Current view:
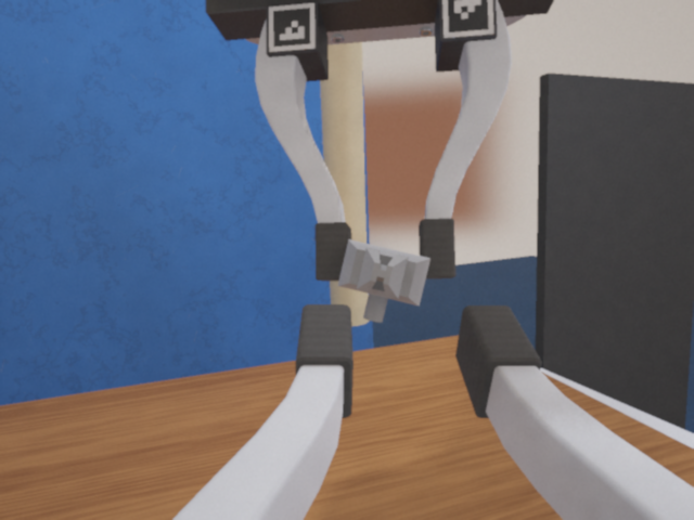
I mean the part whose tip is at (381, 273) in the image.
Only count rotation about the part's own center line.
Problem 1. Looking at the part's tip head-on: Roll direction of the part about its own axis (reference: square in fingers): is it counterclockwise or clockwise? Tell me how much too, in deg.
Clockwise, 15°

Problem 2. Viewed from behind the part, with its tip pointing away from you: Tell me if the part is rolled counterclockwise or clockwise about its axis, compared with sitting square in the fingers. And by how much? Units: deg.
Counterclockwise, 15°
